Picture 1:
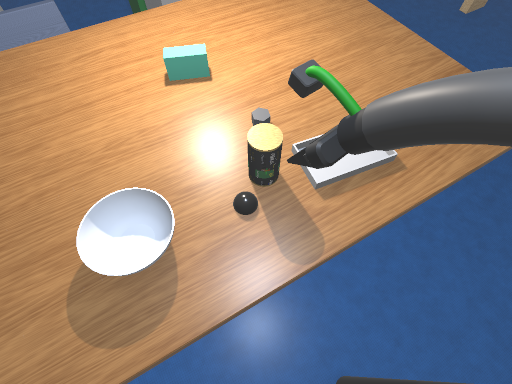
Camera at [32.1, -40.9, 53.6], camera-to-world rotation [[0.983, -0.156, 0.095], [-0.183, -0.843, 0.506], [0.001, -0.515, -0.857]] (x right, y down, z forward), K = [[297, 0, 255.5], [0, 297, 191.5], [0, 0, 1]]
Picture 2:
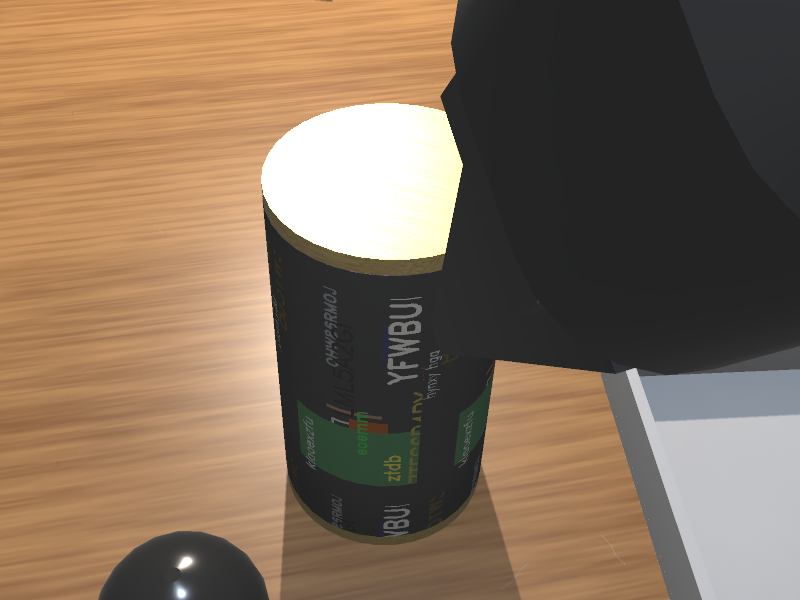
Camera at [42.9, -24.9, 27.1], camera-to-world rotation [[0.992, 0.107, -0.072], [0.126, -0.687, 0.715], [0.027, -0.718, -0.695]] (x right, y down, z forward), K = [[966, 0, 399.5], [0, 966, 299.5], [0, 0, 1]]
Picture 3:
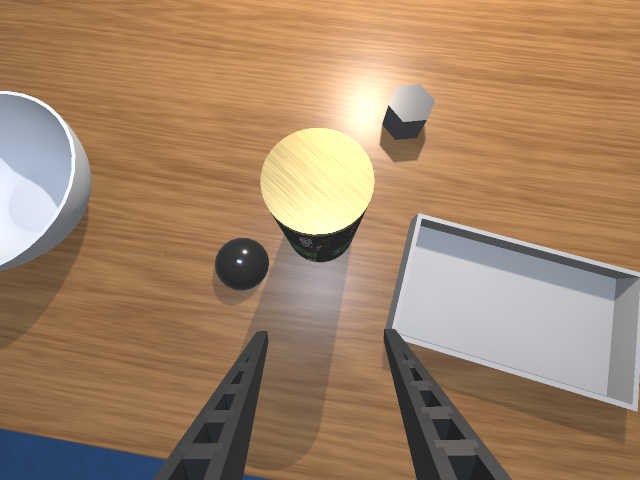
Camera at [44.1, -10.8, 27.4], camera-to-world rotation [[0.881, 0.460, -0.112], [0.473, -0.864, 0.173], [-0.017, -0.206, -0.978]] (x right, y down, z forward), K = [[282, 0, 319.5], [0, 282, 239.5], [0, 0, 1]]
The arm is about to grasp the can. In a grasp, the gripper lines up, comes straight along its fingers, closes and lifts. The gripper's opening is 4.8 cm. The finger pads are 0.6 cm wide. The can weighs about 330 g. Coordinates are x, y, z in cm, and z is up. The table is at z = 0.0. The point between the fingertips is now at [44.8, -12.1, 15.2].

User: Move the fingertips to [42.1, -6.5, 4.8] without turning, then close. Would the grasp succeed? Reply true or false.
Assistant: false
